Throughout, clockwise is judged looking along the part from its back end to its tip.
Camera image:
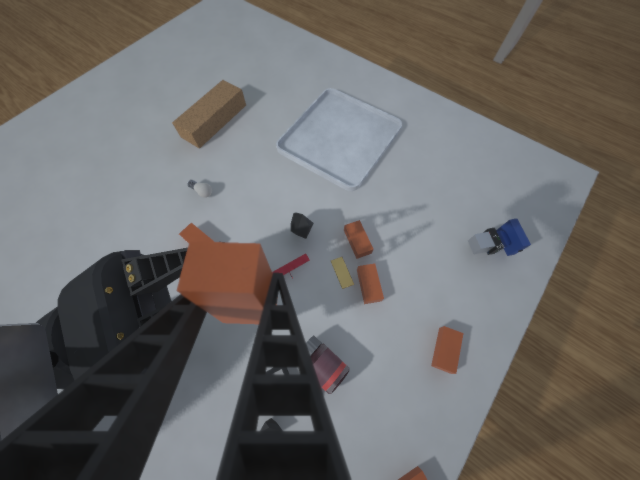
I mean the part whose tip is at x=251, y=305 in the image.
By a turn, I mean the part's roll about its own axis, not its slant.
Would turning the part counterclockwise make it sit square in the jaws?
Yes
